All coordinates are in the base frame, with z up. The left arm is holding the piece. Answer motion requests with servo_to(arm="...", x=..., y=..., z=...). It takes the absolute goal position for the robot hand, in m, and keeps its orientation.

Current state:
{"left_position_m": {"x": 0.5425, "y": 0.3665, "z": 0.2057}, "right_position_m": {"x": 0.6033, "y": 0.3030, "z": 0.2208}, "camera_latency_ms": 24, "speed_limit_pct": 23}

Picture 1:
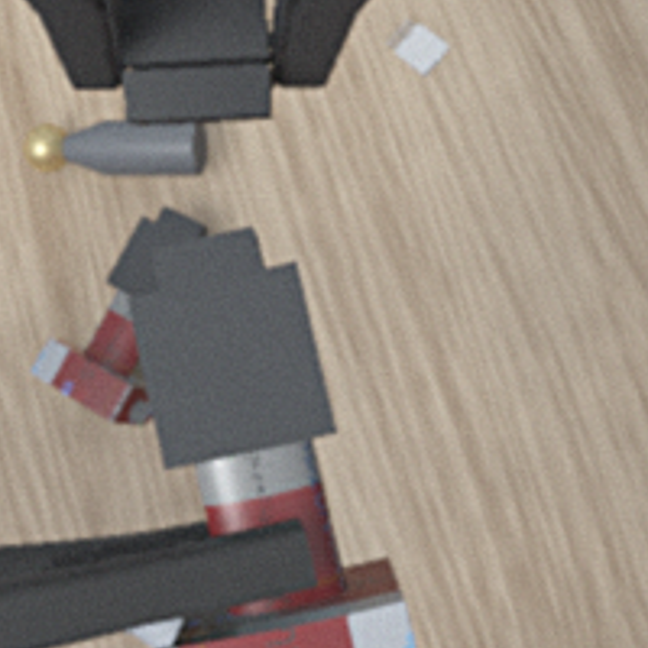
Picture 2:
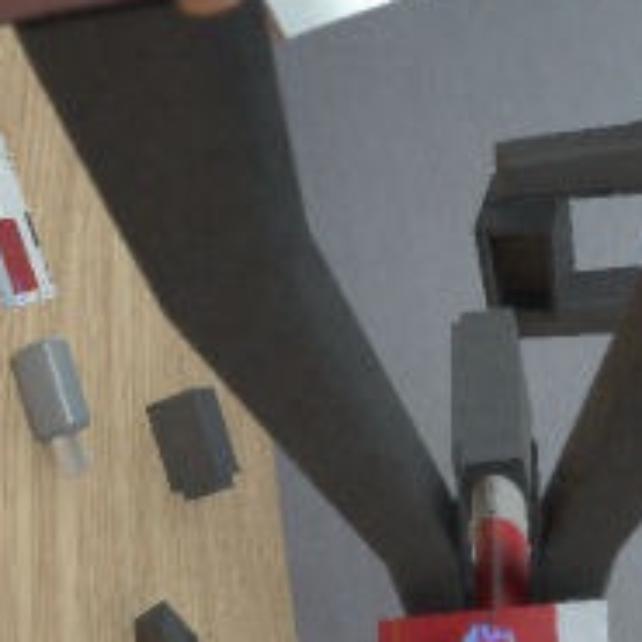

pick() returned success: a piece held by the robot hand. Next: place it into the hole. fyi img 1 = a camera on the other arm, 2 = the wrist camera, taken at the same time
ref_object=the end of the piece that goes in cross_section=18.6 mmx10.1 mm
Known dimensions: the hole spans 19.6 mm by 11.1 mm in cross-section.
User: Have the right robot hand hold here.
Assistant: servo_to(arm="right", x=0.6033, y=0.3030, z=0.2208)
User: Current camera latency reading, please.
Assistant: 24 ms
